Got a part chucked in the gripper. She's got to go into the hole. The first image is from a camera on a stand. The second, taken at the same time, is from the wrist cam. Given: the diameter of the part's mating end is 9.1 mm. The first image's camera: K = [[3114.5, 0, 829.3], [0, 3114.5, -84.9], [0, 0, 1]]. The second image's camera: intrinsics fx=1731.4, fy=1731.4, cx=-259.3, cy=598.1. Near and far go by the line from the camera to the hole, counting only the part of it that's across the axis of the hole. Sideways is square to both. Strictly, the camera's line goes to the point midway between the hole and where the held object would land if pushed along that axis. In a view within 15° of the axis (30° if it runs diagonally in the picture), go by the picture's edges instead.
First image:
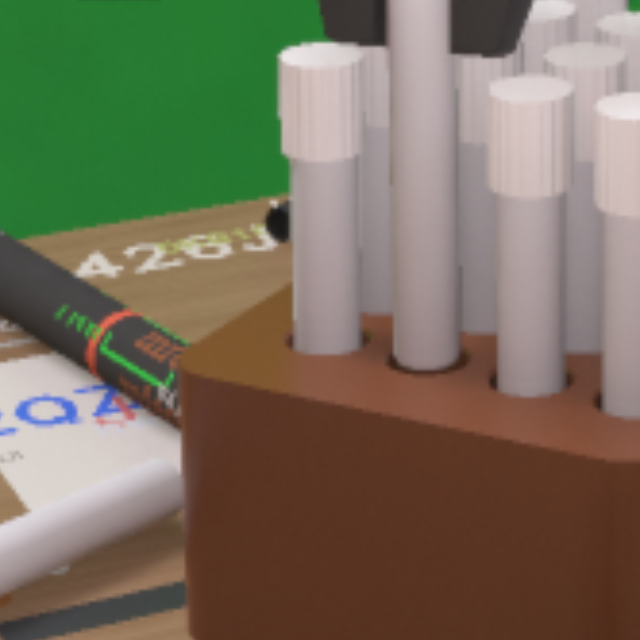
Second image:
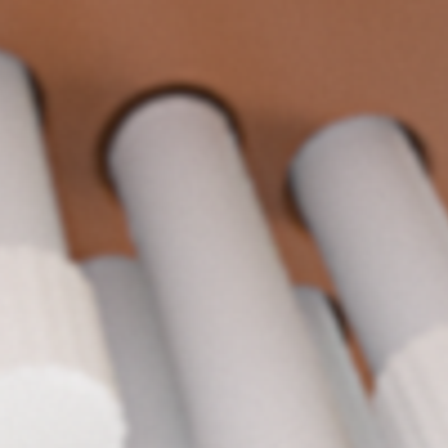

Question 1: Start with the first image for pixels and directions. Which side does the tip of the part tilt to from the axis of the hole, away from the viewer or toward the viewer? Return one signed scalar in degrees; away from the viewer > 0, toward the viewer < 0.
0
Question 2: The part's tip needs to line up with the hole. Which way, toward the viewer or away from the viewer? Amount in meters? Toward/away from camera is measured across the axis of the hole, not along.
away, 0.0005 m
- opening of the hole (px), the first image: (428, 357)
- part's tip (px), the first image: (427, 357)
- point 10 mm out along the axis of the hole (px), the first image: (427, 288)
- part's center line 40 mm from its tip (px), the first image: (423, 77)
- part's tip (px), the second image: (168, 146)
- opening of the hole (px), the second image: (168, 151)
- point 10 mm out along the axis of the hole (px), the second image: (190, 218)
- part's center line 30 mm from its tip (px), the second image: (244, 370)
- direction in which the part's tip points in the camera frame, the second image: [0.01, -0.68, 0.73]
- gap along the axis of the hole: 0.0002 m
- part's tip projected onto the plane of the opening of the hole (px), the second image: (168, 145)
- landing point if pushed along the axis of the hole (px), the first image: (427, 358)
